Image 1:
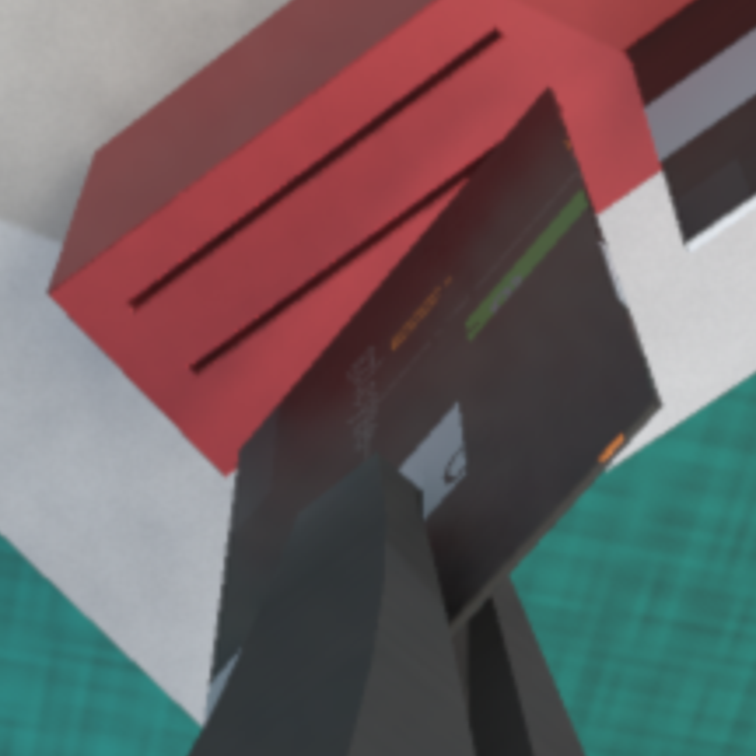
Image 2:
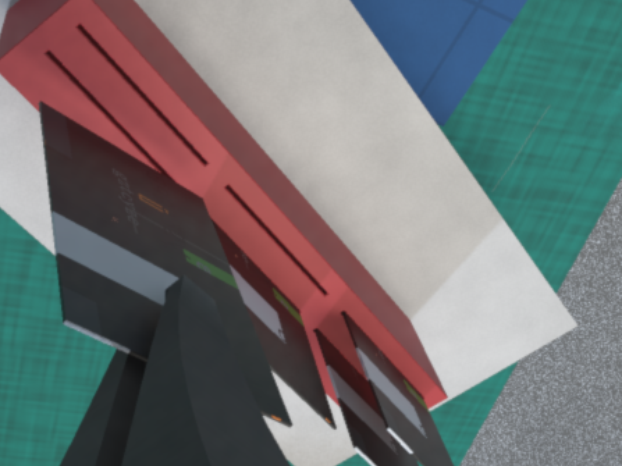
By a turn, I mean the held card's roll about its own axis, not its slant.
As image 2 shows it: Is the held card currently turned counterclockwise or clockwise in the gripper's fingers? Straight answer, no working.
Counterclockwise
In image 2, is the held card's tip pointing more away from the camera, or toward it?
Away
